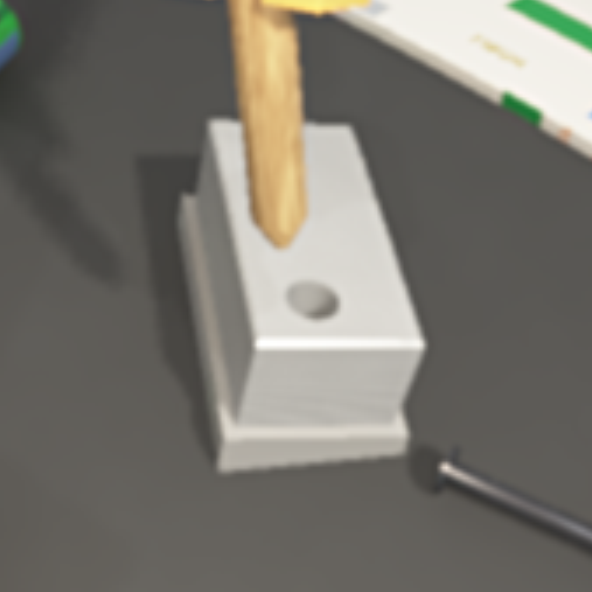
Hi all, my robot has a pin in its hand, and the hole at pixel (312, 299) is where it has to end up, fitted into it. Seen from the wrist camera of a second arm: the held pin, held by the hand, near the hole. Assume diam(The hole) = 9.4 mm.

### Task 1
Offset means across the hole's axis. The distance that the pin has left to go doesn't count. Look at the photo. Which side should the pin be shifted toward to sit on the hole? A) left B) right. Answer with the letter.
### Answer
B
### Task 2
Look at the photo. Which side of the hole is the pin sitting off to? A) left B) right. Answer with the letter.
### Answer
A
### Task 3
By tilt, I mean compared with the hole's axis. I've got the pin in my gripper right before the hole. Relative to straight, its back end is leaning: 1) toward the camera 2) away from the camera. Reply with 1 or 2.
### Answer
2
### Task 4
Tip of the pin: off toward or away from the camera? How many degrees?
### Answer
Toward, 9°
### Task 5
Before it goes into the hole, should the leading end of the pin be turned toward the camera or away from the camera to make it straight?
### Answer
away
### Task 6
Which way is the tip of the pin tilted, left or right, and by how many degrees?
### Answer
Right, 16 degrees
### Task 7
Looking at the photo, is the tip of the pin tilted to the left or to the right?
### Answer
To the right.
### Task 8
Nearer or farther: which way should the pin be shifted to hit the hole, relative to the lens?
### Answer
Farther
